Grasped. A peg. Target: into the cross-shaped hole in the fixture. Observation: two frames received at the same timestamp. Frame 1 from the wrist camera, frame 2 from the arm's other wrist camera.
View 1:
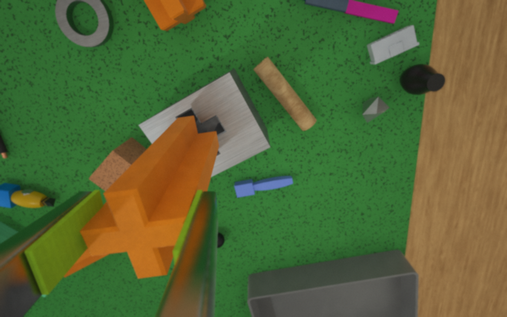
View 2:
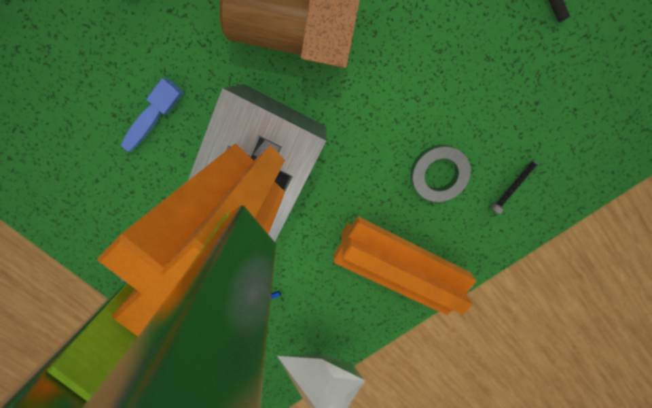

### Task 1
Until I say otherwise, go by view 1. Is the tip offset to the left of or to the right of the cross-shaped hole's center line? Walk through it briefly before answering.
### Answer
Tip at (192,141), cross-shaped hole at (198,135)
Gap along the axis ≈ 10.6 mm
Pushed straight in, it lands at (195,136)
Its miss has a component of 3.1 px to the left
Scale that way ≈ 1.4 px/mm
Offset = 3.1 / 1.4 = 2.2 mm
Final answer: left

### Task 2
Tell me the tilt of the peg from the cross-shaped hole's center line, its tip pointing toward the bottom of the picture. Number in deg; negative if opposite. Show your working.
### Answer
Tip at (192,141)
50 mm back along its center line: (173,173)
If it were straight, that would be at (170,173)
The difference has a component of 0.6 px toward the bottom of the picture
At about 1.83 px/mm, that's 0.6 / 1.83 = 0.3 mm
Its rear end leans asin(0.3 / 50) = 0° that way
Final answer: 0

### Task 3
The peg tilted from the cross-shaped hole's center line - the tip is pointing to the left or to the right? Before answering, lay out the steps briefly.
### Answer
Tip at (192,141)
50 mm back along its center line: (173,173)
If it were straight, that would be at (170,173)
The difference has a component of 3.2 px to the right
At about 2.0 px/mm, that's 3.2 / 2.0 = 1.6 mm
Its rear end leans asin(1.6 / 50) = 2° that way, so its tip points to the left
Final answer: left

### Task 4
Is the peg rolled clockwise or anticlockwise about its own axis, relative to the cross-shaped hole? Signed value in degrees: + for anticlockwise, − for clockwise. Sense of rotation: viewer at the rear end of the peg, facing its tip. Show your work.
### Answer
Across its tip, its midline runs from (168,144) to (216,138)
Matched to the cross-shaped hole, that would run from (172,152) to (212,130)
So it's rolled about 21° clockwise
Final answer: -21

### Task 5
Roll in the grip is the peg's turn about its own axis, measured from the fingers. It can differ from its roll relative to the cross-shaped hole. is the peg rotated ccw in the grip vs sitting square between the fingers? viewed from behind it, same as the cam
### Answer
yes
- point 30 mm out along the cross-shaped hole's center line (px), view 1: (188,150)
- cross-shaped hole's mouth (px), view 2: (256,171)
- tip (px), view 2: (254,174)
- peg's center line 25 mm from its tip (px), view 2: (242,190)
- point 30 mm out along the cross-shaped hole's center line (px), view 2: (244,190)
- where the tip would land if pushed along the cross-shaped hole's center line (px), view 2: (258,168)

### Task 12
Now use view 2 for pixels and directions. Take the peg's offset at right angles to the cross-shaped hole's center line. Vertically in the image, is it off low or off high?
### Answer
High

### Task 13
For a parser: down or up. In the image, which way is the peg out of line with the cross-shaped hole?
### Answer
up
